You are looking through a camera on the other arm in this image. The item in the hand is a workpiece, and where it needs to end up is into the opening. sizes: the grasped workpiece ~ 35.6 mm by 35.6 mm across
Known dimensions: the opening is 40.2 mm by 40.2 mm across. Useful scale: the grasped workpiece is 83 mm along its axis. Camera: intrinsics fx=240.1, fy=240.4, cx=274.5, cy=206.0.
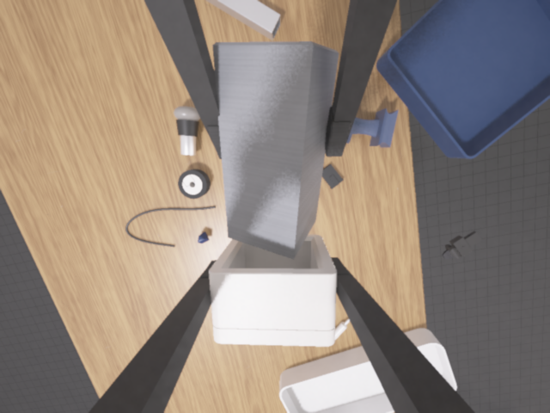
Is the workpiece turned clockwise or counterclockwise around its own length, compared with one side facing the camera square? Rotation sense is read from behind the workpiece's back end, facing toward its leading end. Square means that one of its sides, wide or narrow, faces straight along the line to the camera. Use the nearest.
clockwise
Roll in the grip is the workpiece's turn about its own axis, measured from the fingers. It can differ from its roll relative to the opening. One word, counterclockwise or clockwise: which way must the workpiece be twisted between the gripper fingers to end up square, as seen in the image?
counterclockwise
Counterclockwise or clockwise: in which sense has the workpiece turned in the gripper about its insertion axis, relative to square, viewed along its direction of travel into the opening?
Clockwise
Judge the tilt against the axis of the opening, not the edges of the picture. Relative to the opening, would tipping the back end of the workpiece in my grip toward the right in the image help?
No
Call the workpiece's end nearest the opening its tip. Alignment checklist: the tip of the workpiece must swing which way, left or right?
right
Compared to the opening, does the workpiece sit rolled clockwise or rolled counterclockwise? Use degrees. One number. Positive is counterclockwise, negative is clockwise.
-21
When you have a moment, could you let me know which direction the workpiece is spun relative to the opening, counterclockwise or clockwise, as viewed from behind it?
Clockwise
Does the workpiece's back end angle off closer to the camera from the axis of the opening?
yes
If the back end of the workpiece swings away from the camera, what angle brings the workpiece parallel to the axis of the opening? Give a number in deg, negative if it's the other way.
19
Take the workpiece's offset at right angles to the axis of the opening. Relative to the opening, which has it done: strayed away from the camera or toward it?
away
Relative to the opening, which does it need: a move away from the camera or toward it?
toward
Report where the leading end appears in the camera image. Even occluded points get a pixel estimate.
[274, 230]
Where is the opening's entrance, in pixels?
[275, 249]
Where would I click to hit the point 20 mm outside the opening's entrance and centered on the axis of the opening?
[274, 211]
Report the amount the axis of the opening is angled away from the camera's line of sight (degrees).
69 deg
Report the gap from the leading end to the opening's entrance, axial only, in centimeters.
0.82 cm
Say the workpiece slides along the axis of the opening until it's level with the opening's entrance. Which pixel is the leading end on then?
[274, 244]
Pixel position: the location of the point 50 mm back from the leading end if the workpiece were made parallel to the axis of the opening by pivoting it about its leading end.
[272, 134]
